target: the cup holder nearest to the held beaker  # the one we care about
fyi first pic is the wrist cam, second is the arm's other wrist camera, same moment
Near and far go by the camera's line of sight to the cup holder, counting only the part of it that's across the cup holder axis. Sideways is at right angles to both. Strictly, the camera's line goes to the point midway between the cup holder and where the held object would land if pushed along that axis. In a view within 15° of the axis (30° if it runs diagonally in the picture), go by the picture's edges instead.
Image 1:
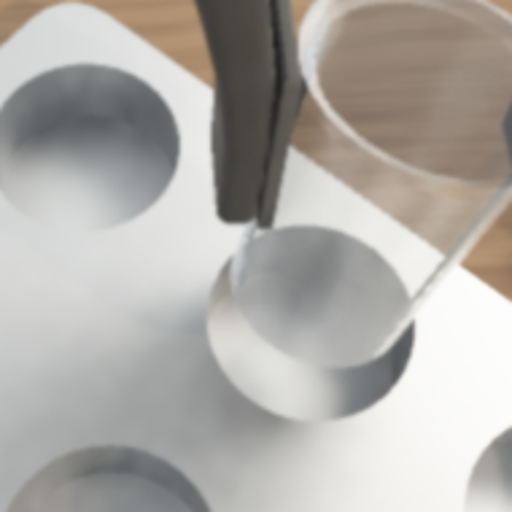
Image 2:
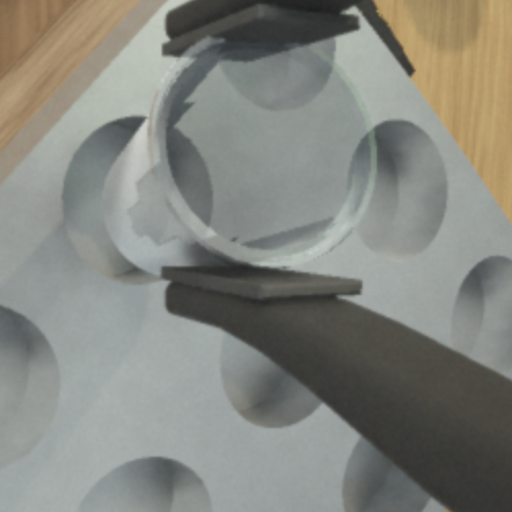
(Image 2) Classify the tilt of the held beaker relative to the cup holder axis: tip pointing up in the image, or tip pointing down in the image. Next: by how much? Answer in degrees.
Down, 11°
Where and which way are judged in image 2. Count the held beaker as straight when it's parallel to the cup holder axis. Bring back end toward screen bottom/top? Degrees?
Toward screen bottom, 11°
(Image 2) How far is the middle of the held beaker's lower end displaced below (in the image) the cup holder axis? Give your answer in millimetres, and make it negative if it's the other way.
0.8
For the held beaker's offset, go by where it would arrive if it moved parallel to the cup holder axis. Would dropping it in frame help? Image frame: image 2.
No
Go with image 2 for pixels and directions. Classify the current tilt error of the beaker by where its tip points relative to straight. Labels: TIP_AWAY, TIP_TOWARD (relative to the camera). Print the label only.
TIP_AWAY
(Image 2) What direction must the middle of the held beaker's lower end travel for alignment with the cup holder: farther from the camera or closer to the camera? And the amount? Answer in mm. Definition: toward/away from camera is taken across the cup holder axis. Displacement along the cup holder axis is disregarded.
Closer, 0.1 mm
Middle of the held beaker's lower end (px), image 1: x=317, y=288
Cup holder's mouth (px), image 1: x=311, y=319
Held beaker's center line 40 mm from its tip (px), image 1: x=422, y=103
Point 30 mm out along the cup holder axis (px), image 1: x=342, y=239
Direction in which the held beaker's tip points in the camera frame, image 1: [-0.18, 0.60, 0.78]
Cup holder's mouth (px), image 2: x=140, y=200
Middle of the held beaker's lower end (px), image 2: x=172, y=205
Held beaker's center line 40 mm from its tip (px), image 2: x=256, y=151
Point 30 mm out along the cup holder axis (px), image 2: x=221, y=200
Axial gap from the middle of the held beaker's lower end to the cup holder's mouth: 13.1 mm
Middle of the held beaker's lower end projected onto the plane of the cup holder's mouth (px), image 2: x=140, y=204
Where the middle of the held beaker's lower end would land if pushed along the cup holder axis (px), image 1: x=305, y=319
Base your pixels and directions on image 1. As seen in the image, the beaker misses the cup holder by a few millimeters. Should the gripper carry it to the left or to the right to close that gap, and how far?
To the right, 0.7 mm
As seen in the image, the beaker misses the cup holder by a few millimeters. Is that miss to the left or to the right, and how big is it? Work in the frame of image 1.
To the left, 0.7 mm
